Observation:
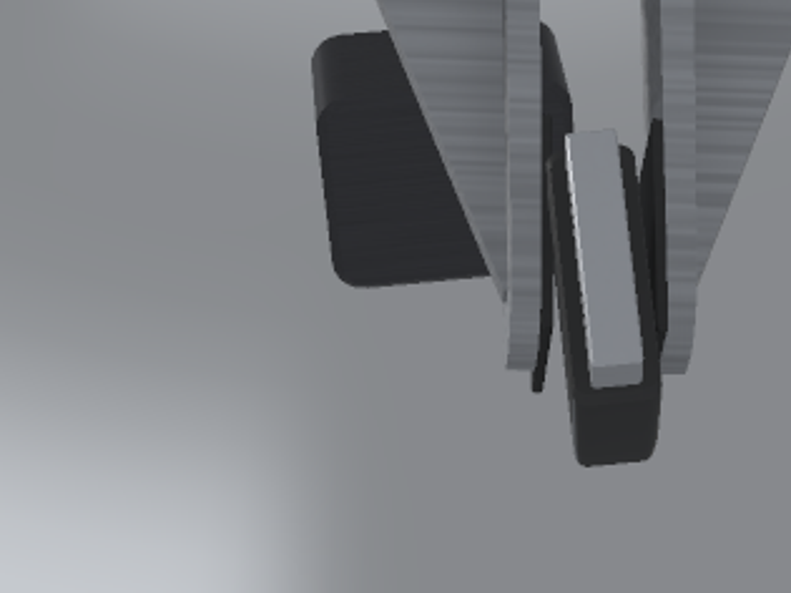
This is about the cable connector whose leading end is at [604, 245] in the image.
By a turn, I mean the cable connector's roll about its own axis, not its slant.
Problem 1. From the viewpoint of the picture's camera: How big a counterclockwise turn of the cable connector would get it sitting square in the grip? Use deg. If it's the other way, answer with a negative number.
-6

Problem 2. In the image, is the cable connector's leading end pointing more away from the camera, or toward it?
Toward
